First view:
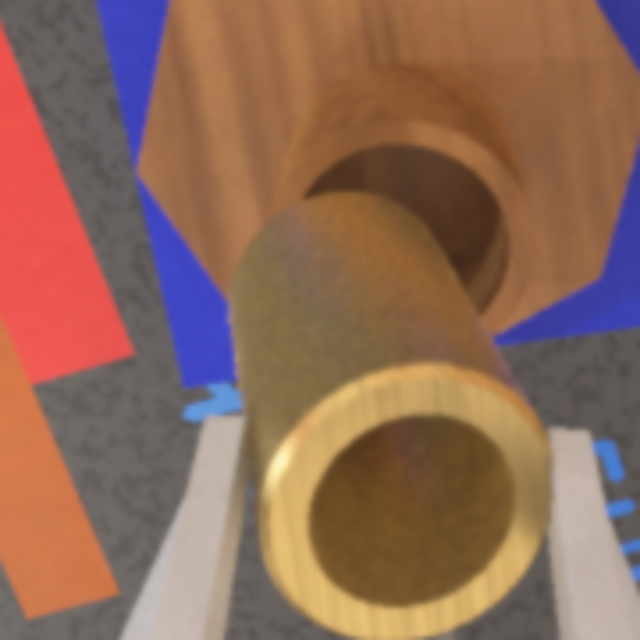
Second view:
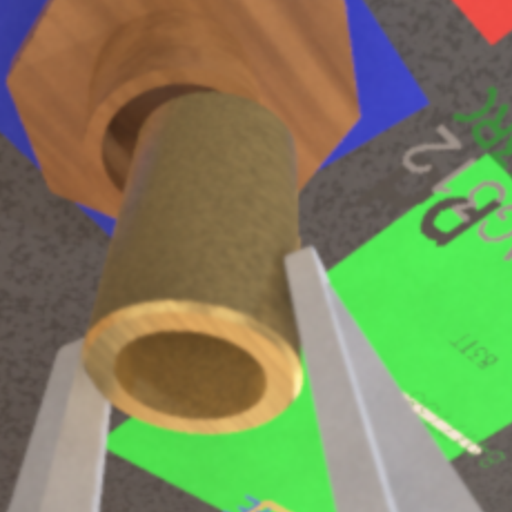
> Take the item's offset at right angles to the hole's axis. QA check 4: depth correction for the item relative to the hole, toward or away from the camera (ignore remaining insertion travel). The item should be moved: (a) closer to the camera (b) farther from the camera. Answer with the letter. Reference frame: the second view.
b
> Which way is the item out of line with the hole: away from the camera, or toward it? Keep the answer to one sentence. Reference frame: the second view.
It is out of line toward the camera.
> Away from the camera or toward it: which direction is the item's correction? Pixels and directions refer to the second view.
Away from the camera.
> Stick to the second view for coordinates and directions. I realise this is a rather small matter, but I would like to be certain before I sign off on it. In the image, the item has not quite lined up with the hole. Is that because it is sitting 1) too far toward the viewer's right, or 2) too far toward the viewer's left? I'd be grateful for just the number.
1
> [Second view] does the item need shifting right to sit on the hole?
no
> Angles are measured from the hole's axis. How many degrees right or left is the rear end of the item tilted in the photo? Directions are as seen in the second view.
12° left.
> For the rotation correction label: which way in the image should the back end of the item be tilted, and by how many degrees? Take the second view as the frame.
Right, 12°
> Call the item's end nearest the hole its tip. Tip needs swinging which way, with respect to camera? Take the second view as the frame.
Away from the camera.
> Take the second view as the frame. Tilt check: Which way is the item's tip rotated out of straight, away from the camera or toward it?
The tip is rotated 5° toward the camera.
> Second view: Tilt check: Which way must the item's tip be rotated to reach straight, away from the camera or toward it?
The tip must be rotated 5° away from the camera.
